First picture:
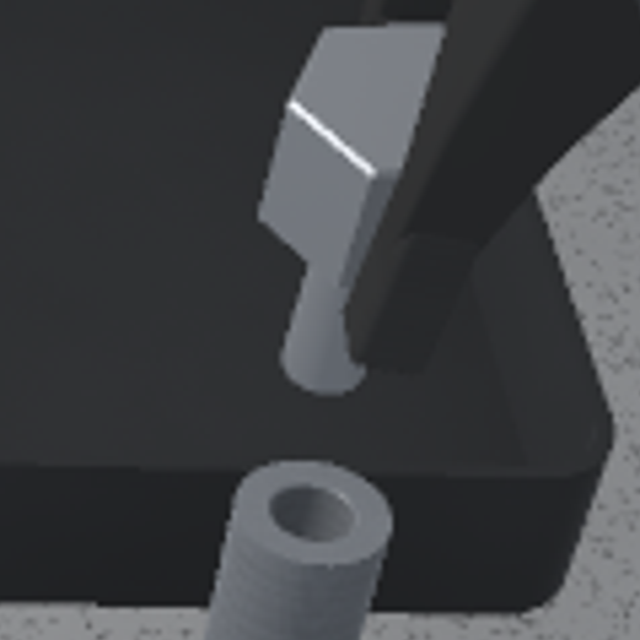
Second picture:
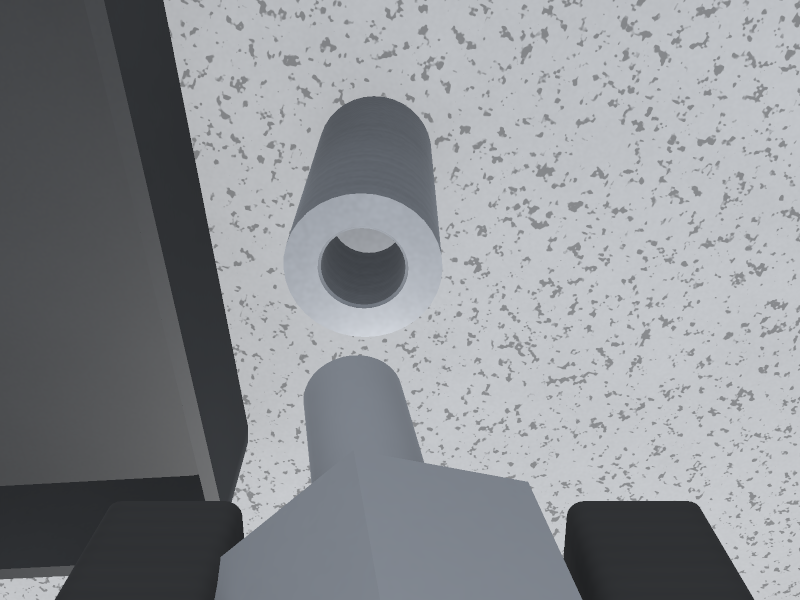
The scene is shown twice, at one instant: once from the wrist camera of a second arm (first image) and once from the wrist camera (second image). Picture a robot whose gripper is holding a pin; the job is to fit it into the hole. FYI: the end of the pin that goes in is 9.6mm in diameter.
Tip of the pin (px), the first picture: [323, 362]
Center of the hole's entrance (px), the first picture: [313, 511]
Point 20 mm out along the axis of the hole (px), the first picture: [346, 380]
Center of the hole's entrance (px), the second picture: [363, 268]
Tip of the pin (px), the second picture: [353, 397]
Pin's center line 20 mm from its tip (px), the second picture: [382, 548]
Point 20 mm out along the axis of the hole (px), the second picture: [353, 357]
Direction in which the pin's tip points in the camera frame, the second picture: [-0.16, -0.46, 0.87]
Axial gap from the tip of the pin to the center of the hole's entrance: 22.3 mm
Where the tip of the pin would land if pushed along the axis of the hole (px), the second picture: [363, 291]
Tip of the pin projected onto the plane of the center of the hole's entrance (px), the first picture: [287, 510]

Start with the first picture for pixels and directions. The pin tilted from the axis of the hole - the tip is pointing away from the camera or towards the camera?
Away

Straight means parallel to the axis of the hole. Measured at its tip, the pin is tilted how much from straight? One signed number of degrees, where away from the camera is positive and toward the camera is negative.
+9.1°

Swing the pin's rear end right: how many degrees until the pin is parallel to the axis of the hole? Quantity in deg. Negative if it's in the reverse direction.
-2.7

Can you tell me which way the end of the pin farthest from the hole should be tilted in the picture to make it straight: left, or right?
Left

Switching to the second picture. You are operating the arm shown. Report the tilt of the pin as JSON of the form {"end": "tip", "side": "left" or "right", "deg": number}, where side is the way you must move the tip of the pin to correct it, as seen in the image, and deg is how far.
{"end": "tip", "side": "right", "deg": 9.4}
